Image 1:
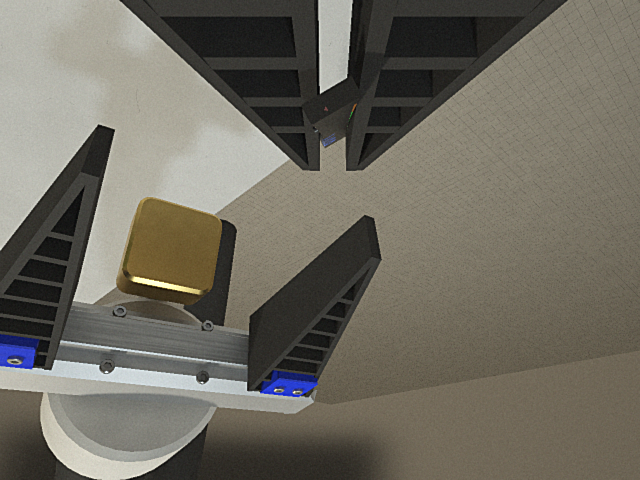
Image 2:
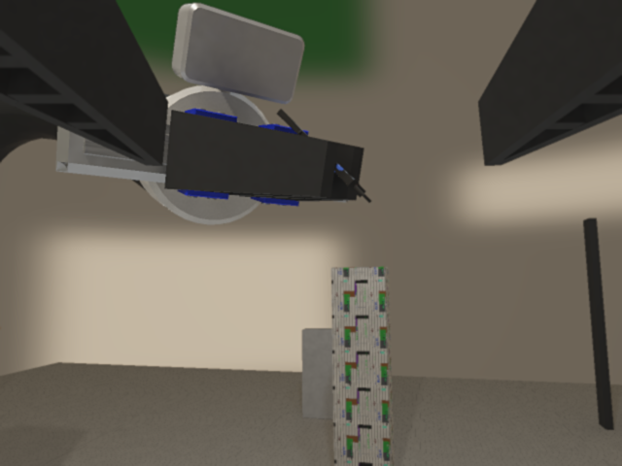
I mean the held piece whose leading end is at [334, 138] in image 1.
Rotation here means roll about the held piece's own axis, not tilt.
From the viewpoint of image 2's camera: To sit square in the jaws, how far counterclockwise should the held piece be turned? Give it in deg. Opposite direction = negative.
29

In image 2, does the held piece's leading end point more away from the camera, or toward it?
toward

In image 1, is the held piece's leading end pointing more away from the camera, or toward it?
away

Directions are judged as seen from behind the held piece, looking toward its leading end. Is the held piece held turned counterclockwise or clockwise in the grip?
counterclockwise

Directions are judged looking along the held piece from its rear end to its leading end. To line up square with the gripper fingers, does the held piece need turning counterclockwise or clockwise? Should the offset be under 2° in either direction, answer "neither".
clockwise

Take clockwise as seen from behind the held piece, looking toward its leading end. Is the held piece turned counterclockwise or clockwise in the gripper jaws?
counterclockwise
